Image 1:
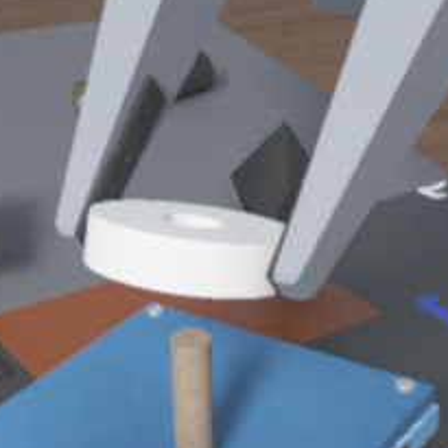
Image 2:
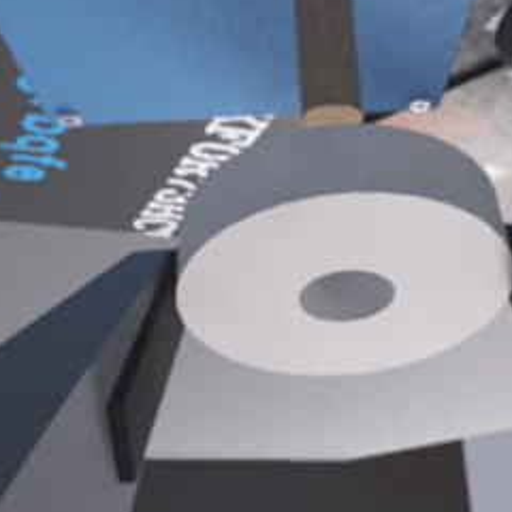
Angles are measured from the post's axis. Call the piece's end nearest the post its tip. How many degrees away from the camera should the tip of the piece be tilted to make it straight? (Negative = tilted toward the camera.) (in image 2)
-16°
